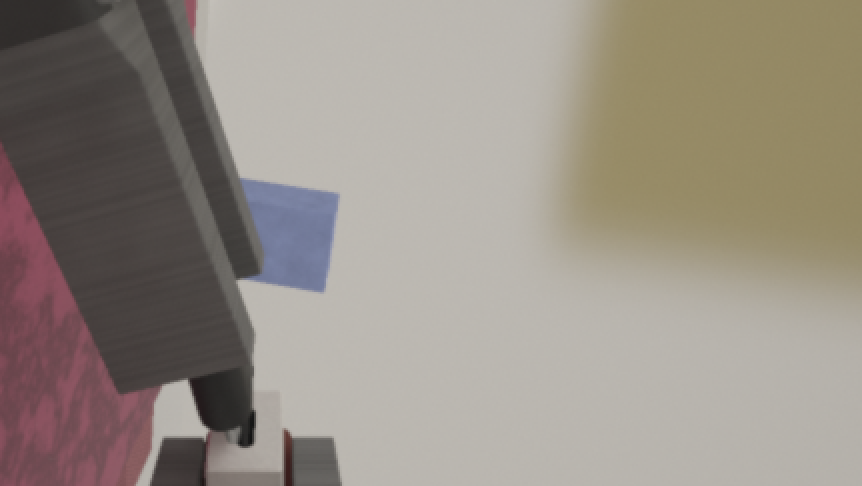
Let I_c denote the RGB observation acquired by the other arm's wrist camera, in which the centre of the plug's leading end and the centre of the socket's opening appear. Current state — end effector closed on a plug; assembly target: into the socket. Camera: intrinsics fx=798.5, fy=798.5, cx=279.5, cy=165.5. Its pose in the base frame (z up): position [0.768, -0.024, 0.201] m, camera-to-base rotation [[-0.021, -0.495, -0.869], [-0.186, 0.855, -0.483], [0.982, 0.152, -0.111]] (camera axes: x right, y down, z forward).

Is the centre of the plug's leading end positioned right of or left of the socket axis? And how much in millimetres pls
Left, 2 mm

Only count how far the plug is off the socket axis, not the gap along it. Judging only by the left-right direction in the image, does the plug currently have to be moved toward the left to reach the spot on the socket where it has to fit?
No

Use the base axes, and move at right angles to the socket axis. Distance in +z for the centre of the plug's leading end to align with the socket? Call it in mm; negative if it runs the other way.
2

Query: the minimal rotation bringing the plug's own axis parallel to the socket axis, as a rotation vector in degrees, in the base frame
[-4, -5, -9]

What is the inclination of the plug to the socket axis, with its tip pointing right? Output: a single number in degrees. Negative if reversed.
8

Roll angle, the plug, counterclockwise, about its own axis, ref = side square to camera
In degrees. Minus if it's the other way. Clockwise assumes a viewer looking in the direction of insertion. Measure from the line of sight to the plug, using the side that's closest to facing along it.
-14

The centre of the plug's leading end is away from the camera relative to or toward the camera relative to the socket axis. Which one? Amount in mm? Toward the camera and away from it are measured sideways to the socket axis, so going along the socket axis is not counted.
0 mm

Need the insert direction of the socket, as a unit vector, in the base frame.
[-0.82, 0.56, 0.09]

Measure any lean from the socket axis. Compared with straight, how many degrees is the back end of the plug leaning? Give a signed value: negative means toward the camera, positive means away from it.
-8°

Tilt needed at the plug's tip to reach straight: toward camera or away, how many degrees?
Toward, 8°

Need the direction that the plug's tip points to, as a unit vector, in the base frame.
[-0.89, 0.41, 0.20]
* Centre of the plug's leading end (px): (235, 422)
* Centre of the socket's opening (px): (246, 427)
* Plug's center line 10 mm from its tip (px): (224, 379)
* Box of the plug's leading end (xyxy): [226, 401, 244, 444]
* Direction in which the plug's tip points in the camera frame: [0.14, 0.82, 0.55]

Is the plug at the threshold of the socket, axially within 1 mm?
Yes
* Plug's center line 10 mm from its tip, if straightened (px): (233, 371)
